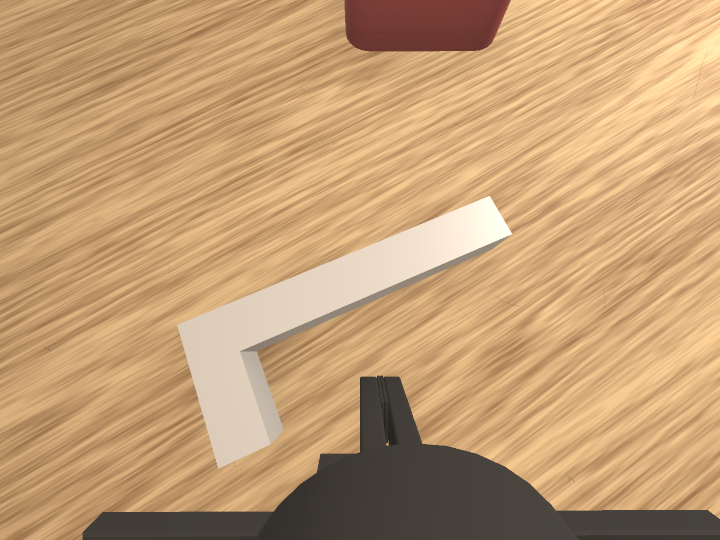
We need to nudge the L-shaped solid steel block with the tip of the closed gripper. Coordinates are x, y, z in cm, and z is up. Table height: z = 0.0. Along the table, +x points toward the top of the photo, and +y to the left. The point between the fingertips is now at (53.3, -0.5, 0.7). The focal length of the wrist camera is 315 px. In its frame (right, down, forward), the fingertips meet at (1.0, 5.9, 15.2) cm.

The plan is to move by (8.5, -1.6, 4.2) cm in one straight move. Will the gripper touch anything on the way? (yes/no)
no
